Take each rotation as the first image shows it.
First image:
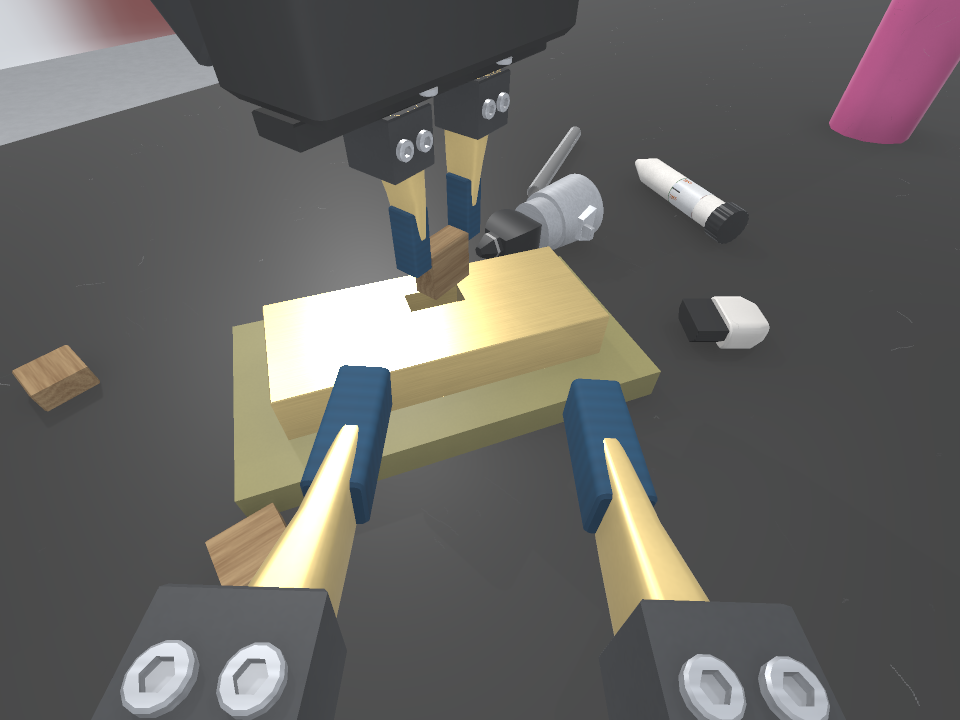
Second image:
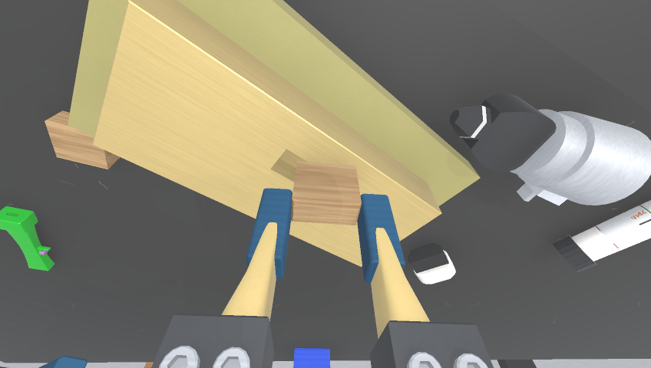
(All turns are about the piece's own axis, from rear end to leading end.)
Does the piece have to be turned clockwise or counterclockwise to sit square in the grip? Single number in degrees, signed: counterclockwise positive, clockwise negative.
1.3
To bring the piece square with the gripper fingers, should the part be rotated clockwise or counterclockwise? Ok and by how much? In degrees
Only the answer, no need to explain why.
counterclockwise, 1.3 degrees
